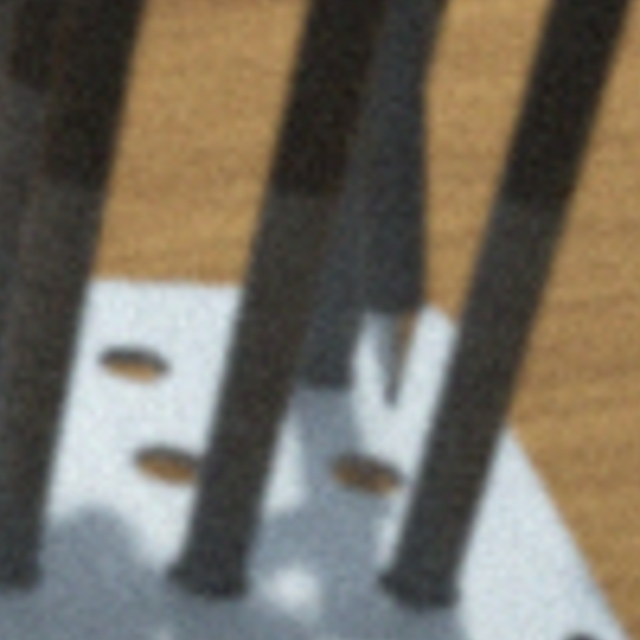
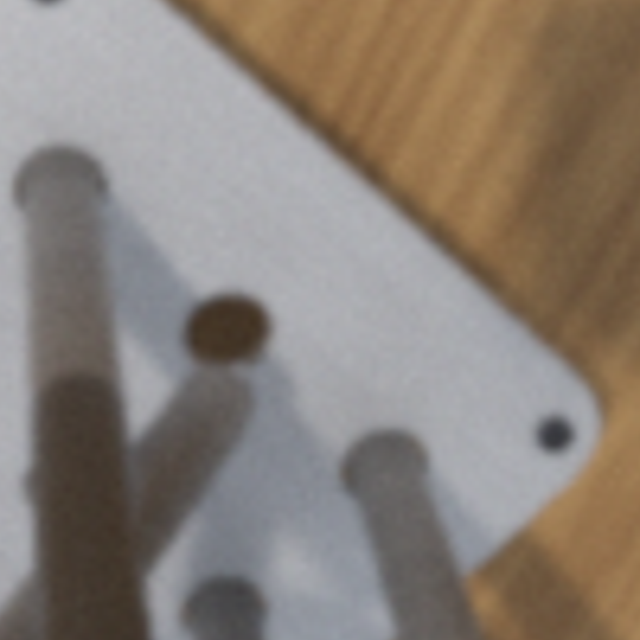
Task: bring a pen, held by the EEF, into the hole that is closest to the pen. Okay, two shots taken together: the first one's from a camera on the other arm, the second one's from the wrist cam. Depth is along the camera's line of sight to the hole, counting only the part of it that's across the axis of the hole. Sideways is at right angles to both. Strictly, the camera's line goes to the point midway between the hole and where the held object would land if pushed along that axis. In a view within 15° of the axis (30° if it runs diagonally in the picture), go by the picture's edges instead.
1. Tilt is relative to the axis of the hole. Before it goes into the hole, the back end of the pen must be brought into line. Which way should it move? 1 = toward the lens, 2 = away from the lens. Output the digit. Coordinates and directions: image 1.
1

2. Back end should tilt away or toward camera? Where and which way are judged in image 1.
toward

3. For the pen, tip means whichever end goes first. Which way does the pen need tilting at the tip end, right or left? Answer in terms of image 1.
Left
